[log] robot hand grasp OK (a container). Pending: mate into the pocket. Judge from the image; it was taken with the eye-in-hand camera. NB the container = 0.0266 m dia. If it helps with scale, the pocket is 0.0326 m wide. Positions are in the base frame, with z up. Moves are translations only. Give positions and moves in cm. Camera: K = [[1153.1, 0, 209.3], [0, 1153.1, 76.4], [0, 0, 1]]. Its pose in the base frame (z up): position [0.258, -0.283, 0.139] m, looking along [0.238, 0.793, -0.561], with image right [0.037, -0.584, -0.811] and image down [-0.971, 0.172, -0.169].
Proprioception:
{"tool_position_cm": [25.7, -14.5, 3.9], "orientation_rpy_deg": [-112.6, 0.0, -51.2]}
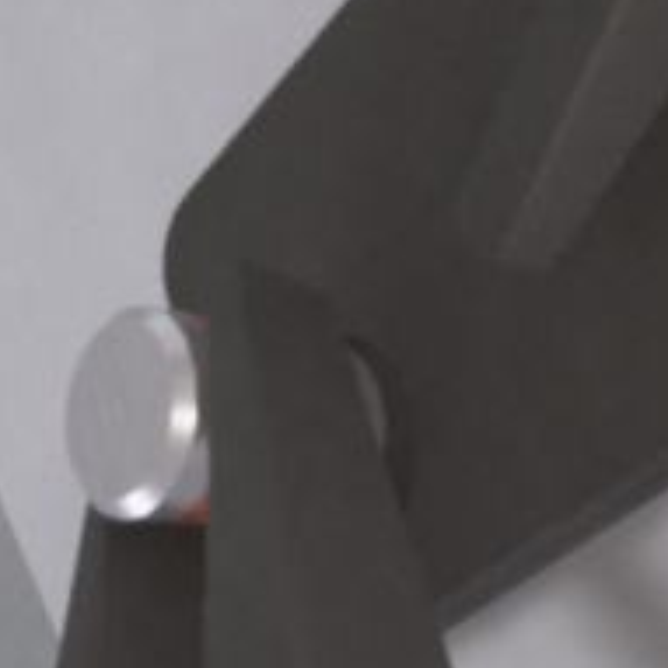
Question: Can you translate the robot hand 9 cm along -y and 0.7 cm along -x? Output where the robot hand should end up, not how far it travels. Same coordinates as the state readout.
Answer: [25.0, -23.5, 3.9]
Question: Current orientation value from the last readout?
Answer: [-112.6, 0.0, -51.2]
